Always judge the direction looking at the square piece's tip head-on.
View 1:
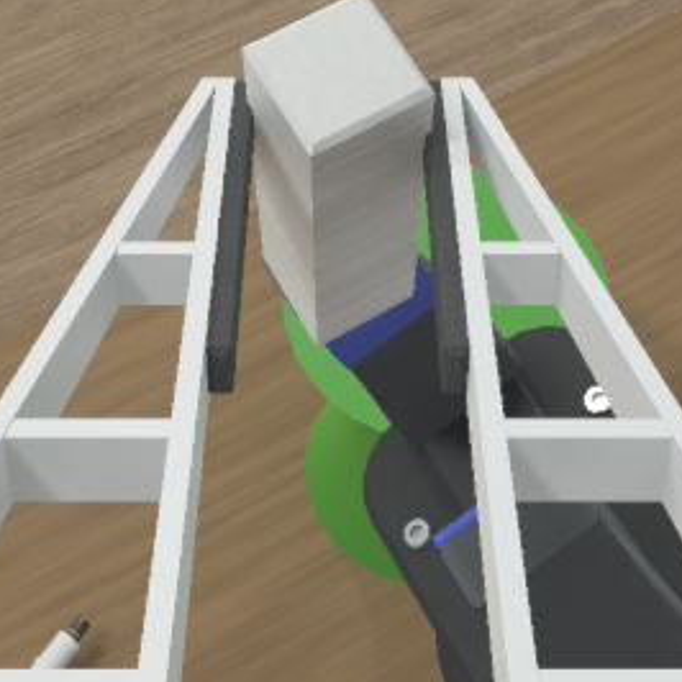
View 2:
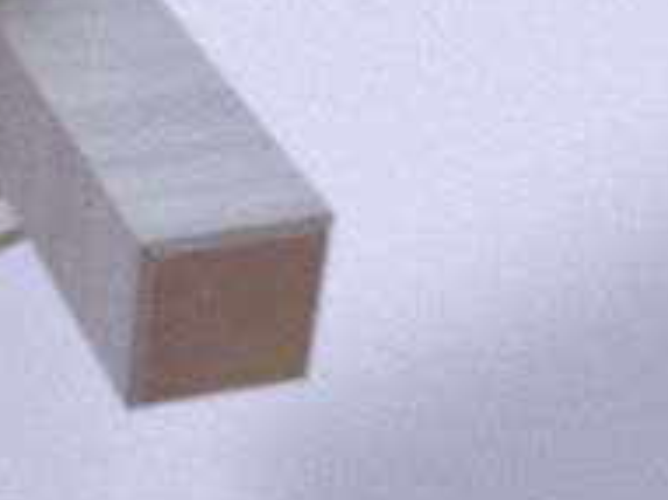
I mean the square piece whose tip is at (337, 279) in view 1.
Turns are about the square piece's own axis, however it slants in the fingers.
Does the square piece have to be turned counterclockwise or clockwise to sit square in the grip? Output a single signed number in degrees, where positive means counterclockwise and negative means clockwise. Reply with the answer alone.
+30
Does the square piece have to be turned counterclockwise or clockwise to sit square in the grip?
counterclockwise
